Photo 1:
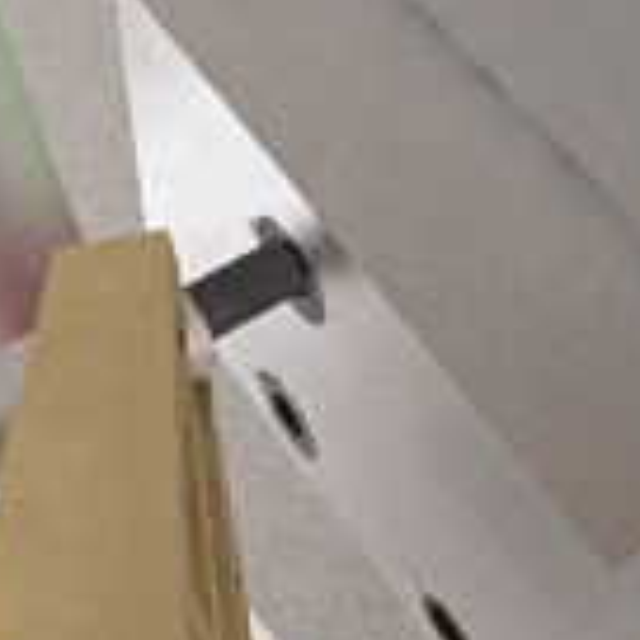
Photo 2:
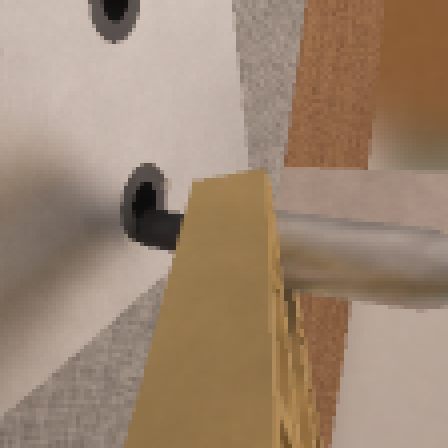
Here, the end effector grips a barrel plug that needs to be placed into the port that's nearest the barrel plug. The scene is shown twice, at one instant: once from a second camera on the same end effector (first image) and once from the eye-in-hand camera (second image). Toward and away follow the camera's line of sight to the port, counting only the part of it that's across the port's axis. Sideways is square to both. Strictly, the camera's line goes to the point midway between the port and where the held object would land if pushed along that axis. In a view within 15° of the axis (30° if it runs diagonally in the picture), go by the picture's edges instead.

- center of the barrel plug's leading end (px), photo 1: x=296, y=260
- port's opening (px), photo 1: x=290, y=270
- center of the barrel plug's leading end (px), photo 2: x=144, y=226
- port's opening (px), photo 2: x=144, y=202
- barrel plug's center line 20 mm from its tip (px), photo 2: x=273, y=248
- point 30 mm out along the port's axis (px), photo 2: x=346, y=232
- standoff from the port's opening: 0.2 mm
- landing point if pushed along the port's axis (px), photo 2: x=143, y=226
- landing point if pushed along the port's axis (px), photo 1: x=297, y=259
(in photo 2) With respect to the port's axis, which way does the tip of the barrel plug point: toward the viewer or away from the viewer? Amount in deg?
0.0°
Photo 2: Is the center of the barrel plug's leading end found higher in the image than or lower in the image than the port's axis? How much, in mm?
lower, 3.4 mm
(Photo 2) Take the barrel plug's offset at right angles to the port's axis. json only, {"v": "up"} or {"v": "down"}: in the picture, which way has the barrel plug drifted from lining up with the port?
{"v": "down"}
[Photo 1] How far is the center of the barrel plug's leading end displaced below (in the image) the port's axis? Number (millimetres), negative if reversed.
-0.5
